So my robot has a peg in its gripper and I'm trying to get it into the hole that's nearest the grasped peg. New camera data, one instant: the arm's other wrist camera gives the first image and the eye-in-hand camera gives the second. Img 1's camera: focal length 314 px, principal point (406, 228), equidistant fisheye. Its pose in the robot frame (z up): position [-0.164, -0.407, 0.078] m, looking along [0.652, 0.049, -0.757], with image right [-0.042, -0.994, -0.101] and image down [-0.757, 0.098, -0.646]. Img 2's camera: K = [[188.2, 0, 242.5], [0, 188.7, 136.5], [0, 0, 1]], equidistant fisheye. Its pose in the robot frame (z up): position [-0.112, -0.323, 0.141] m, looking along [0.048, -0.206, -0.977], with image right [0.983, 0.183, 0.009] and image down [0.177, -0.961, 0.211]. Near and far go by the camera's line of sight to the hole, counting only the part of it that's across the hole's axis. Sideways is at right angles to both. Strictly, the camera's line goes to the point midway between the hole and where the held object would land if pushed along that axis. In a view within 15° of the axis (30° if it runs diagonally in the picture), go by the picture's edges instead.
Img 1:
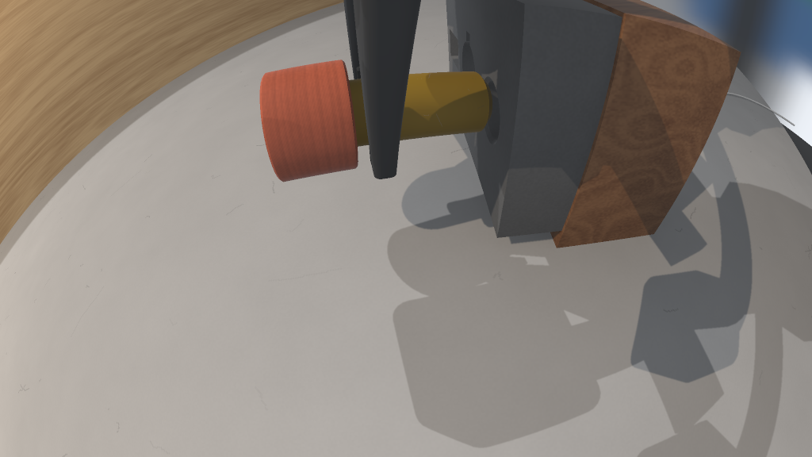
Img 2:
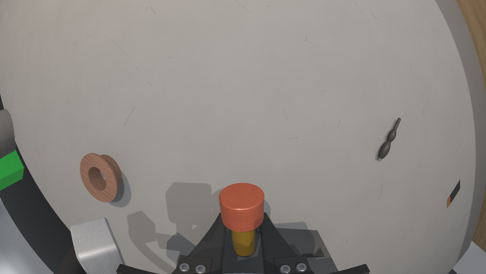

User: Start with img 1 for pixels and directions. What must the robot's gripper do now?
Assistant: Tilt the peg's tail end 14.4° away from the viewer, pivoting on its tip. Move the peg 3 mm toward the bottom of the picture and 1 mm away from the viewer. Then push it straight in.
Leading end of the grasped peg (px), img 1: (481, 101)
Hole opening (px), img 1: (490, 110)
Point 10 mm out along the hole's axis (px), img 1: (453, 112)
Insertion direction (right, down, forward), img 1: [0.99, -0.10, -0.05]
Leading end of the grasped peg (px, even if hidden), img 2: (244, 249)
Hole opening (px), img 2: (243, 248)
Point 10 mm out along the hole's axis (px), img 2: (246, 239)
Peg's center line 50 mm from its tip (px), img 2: (241, 197)
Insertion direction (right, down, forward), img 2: [-0.18, 0.96, 0.21]
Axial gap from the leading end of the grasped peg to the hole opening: 3 mm
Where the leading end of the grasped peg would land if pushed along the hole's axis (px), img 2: (243, 251)
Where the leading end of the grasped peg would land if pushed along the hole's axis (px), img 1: (490, 101)
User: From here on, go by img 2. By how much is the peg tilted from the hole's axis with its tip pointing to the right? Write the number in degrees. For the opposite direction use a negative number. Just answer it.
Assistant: 11.0
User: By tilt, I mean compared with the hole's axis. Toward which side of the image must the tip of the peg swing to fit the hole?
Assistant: Left
